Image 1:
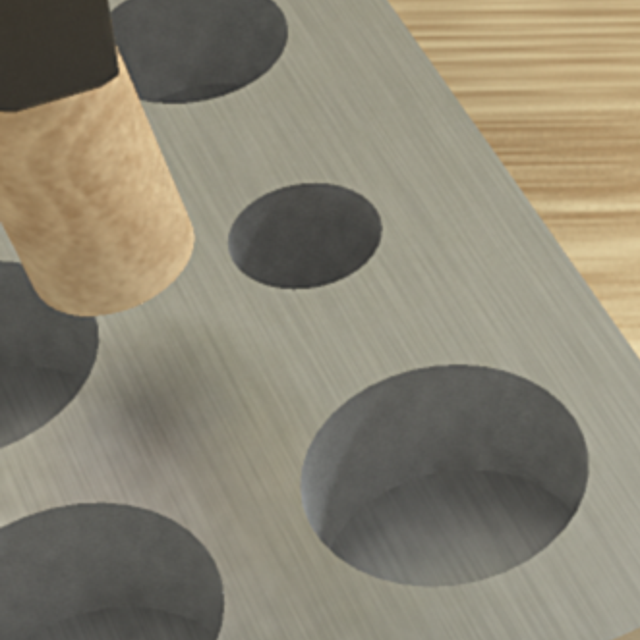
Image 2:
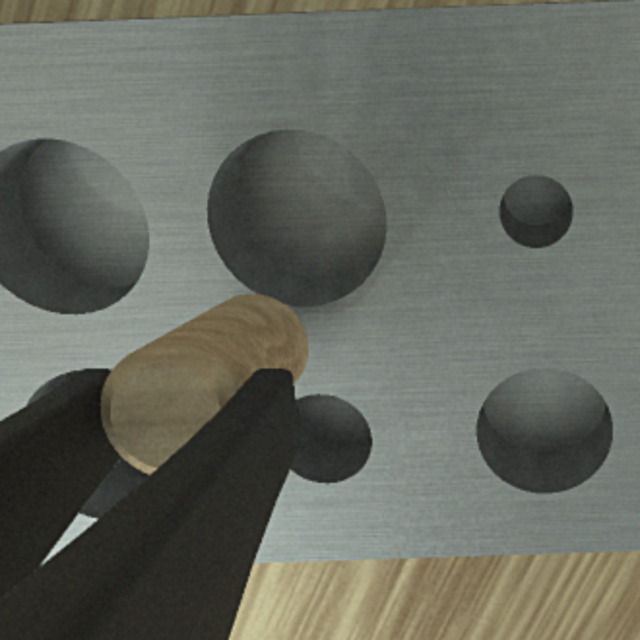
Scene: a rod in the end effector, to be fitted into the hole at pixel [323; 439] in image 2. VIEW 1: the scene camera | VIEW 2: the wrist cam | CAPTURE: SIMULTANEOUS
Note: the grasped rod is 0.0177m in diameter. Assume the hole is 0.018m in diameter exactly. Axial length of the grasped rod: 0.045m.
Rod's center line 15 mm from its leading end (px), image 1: (74, 170)
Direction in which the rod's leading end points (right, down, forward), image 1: [0.10, 0.69, 0.72]

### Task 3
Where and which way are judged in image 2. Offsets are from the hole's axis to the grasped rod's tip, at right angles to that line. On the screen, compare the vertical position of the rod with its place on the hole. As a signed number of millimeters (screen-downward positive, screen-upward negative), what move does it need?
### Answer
+22.2 mm
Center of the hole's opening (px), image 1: (305, 234)
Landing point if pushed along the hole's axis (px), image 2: (274, 324)
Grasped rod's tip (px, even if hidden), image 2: (257, 344)
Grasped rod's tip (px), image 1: (118, 266)

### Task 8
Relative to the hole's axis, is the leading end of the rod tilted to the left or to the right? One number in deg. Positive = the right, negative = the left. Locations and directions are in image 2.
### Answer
-1

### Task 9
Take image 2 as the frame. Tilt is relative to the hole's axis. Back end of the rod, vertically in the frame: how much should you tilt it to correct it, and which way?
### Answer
7°, down

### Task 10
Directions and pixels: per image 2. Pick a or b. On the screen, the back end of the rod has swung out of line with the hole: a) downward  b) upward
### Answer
b
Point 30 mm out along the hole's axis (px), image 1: (271, 38)
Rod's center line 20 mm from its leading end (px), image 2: (223, 371)
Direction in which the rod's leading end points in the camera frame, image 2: [-0.02, -0.22, 0.98]
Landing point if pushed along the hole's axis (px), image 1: (136, 335)

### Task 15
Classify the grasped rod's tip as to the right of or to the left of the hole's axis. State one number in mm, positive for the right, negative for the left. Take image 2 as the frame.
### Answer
-7.0

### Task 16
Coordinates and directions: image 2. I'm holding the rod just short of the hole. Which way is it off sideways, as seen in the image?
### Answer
Left.
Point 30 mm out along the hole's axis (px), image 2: (285, 517)
